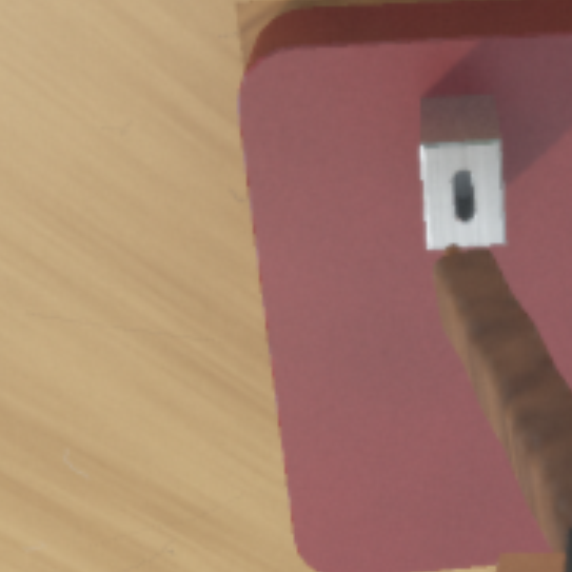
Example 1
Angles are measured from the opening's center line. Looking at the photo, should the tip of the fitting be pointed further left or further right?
It should be pointed further right.
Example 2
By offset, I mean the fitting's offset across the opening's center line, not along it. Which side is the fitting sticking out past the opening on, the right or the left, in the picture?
left
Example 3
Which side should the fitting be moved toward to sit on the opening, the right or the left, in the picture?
right
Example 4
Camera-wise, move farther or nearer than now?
Nearer
